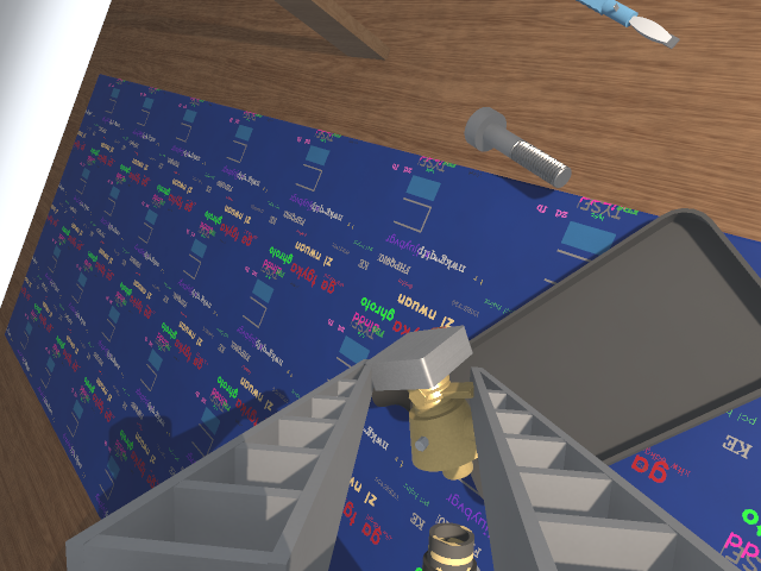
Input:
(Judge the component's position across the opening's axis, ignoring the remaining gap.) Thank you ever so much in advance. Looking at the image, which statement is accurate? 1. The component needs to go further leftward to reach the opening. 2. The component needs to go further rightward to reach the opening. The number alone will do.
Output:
1
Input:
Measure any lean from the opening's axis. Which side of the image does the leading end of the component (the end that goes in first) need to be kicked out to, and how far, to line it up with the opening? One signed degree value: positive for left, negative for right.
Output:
21°
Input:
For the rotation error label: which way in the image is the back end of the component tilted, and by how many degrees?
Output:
Left, 21°
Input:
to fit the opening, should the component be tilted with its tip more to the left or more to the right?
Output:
left
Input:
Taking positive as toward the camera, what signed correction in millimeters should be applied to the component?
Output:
-3 mm
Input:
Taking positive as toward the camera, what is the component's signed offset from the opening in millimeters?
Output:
+3 mm
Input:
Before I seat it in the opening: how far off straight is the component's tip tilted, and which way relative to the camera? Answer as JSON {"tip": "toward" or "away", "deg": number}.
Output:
{"tip": "away", "deg": 9}
